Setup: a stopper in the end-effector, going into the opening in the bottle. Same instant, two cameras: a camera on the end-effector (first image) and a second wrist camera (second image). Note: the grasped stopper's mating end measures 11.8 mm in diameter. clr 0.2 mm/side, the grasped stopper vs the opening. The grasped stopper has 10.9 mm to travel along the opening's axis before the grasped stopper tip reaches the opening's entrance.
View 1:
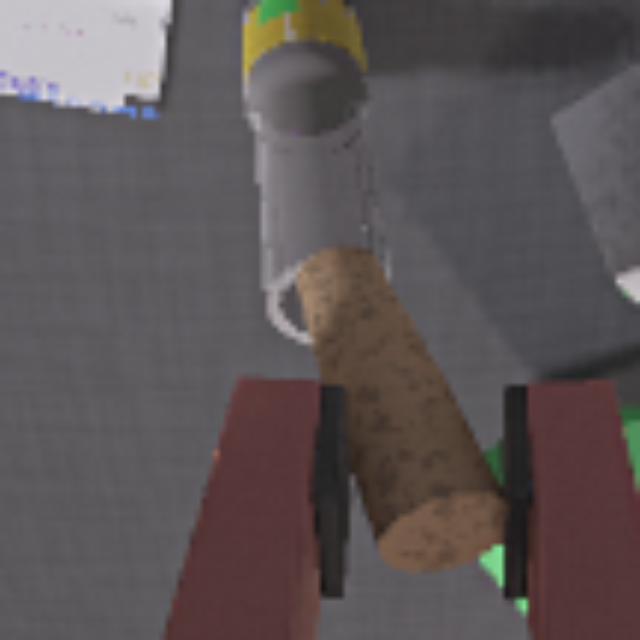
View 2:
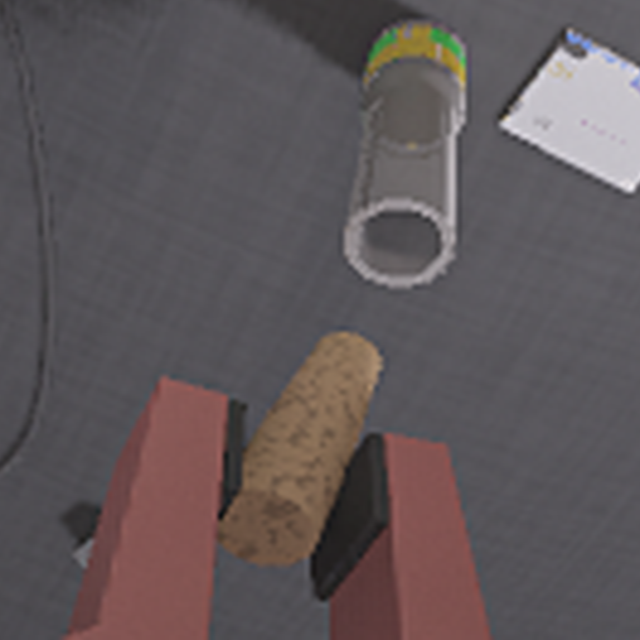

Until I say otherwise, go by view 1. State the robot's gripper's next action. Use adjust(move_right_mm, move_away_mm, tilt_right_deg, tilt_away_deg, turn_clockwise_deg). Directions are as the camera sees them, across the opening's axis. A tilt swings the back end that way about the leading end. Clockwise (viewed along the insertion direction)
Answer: adjust(-1.3, 15.0, -9, -2, 0)
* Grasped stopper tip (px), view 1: (338, 274)
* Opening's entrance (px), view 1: (330, 303)
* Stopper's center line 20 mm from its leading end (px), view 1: (388, 398)
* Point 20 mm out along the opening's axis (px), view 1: (344, 417)
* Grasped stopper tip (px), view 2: (346, 359)
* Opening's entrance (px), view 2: (399, 243)
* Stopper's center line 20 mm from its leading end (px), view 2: (307, 438)
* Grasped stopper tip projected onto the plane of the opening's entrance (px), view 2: (354, 316)
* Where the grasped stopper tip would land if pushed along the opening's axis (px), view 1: (330, 215)

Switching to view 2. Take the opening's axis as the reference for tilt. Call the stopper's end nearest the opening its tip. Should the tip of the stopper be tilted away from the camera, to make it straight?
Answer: No

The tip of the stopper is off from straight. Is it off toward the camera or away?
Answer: away

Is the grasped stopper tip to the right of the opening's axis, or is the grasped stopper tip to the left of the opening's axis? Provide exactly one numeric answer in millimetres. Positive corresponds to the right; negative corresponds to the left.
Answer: -4.8

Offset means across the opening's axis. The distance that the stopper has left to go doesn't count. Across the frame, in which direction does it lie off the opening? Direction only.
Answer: left
